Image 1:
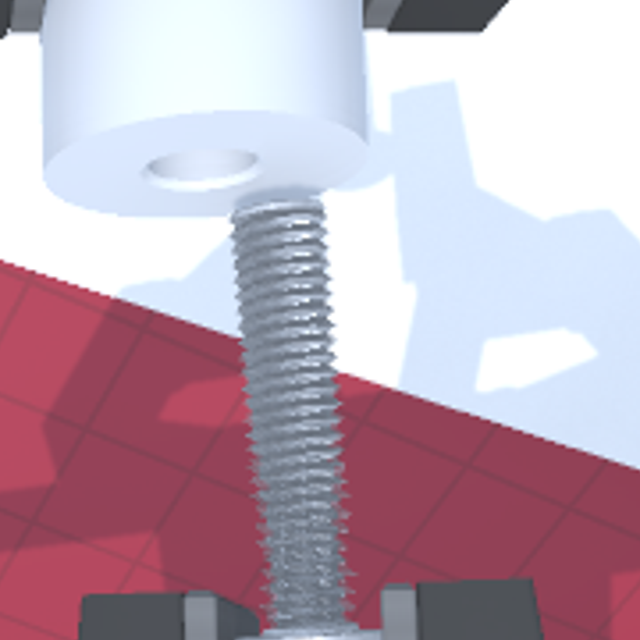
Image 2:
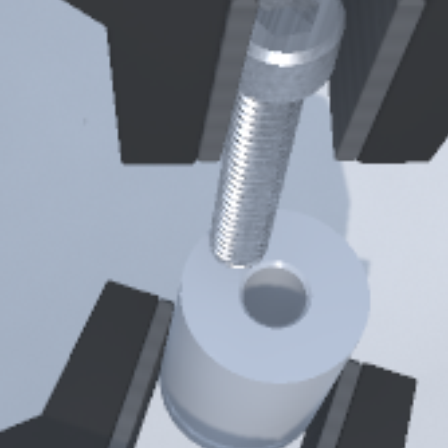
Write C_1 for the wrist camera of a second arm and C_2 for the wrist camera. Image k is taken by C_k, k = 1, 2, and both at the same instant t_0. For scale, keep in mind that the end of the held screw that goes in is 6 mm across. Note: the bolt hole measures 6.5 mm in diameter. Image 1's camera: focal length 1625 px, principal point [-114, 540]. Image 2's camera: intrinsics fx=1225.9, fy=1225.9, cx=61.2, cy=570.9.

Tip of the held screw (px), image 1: [276, 210]
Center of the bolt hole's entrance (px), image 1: [202, 170]
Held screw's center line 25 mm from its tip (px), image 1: [309, 613]
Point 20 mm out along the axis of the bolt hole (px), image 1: [213, 499]
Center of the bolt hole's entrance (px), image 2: [275, 294]
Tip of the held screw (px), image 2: [238, 244]
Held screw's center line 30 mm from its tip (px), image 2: [283, 20]
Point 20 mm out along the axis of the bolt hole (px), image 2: [318, 187]
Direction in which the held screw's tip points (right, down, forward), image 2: [0.02, 0.32, 0.95]
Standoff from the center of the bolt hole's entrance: 0.0015 m
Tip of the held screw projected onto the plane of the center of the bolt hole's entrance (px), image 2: [235, 252]
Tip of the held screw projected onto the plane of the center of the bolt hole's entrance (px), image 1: [275, 186]
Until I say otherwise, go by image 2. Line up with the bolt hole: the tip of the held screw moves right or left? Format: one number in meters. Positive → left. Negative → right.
-0.0052
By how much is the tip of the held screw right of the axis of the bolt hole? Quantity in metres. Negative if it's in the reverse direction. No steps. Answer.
-0.0052
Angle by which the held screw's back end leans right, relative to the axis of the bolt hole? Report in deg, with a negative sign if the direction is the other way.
-4
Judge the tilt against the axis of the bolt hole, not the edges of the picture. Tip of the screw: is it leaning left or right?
Right.
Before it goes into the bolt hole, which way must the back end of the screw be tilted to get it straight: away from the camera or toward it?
The back end must be tilted 4° toward the camera.
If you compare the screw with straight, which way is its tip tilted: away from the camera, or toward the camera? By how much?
Toward the camera, 4 degrees
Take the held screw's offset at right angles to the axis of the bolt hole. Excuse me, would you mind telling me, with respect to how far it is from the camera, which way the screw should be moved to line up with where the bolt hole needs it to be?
Nearer the camera
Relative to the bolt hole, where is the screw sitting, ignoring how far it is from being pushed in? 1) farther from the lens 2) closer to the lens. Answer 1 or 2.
1
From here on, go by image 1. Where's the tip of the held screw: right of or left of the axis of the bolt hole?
Right
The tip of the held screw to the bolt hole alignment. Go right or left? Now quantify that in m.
Left, 0.0043 m
